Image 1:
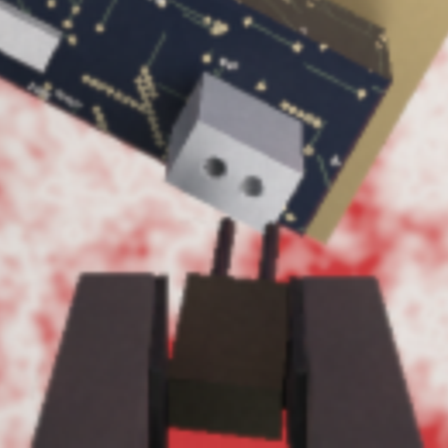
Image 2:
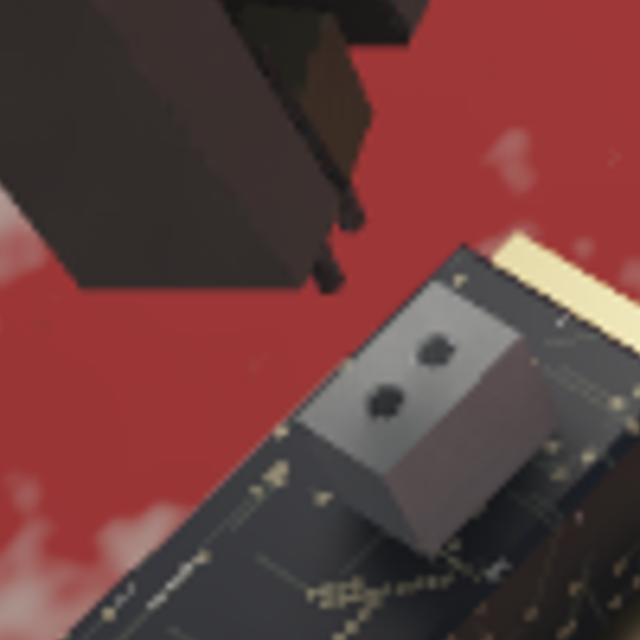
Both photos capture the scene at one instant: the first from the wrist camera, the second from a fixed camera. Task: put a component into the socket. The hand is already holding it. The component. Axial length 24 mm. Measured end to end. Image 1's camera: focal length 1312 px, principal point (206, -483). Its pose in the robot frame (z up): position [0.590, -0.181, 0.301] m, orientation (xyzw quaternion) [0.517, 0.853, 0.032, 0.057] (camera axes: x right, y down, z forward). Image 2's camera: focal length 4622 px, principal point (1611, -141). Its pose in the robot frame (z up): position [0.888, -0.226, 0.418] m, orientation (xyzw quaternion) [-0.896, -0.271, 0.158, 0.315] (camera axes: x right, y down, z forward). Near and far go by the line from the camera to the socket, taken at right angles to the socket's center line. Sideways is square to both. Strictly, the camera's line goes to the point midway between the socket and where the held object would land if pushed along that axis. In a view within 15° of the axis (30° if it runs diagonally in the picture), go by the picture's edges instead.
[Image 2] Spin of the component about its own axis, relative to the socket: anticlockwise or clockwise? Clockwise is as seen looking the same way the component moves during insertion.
Anticlockwise

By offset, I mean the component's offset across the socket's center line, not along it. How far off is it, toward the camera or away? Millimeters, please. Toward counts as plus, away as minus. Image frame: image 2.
-3.2 mm

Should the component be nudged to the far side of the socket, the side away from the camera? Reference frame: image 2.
No

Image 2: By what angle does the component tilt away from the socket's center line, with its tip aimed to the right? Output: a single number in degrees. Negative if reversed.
-3

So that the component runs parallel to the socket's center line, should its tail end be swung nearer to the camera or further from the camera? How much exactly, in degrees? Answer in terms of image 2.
8 degrees further

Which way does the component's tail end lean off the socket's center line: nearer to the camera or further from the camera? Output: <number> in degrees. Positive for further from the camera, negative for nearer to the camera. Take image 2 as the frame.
-8

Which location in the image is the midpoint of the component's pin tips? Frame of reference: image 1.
(250, 226)

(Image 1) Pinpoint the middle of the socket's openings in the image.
(233, 178)

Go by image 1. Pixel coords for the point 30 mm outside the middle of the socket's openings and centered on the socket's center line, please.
(219, 363)

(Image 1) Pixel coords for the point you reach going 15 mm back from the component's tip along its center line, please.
(234, 337)

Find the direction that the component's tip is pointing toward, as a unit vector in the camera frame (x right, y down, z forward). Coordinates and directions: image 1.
[0.14, -0.23, 0.96]

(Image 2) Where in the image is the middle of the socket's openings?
(409, 376)

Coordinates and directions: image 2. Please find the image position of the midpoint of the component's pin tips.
(341, 252)

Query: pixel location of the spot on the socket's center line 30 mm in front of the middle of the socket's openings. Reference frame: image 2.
(272, 126)

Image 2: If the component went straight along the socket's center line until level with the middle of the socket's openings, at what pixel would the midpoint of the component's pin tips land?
(393, 347)

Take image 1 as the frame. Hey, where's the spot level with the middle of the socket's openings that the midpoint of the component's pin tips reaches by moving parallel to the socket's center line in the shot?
(253, 163)
